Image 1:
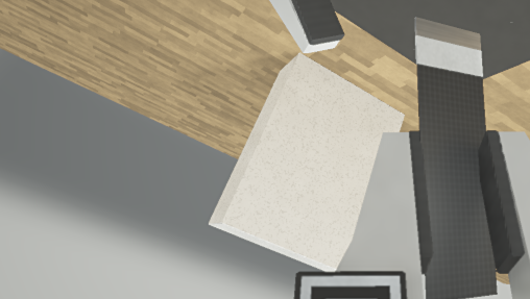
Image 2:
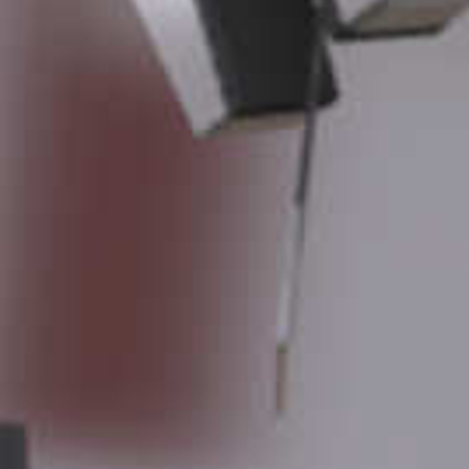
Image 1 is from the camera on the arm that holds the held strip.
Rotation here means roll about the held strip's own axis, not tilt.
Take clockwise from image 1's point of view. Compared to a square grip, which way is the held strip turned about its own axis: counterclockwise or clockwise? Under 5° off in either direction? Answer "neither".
clockwise
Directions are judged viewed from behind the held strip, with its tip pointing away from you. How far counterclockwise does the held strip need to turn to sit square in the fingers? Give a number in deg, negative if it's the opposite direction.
30
